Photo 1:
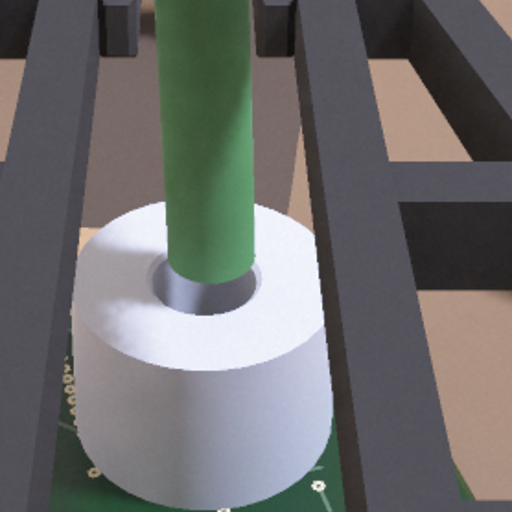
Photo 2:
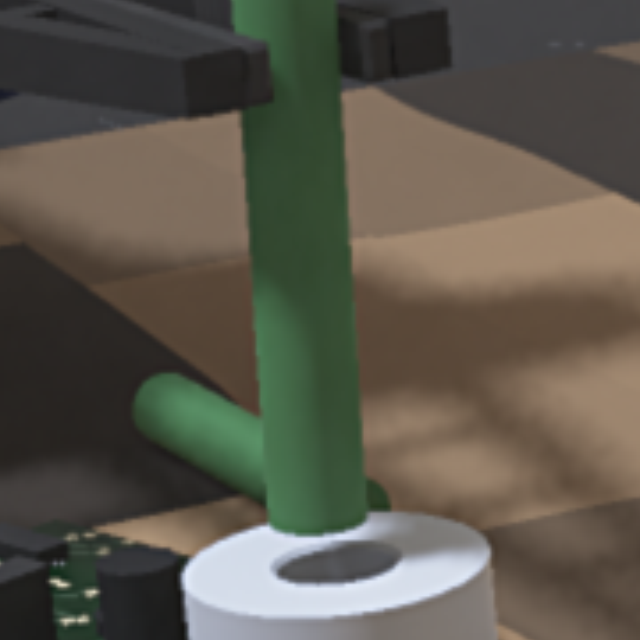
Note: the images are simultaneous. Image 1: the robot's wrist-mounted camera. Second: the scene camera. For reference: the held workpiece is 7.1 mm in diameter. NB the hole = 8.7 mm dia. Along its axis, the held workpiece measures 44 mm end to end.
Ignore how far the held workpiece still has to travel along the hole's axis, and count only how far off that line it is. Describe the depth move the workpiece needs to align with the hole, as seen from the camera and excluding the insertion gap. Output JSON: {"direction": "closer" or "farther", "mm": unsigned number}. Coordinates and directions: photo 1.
{"direction": "farther", "mm": 1}
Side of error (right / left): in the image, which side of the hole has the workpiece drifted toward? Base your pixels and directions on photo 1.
Right
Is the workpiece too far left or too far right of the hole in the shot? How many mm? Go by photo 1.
Right, 1 mm
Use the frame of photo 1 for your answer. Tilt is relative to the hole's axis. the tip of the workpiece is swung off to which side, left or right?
right
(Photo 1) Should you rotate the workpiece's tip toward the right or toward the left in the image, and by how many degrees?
Toward the left, 2°
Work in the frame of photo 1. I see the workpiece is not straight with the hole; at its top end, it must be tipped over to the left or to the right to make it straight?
It must be tipped to the right.
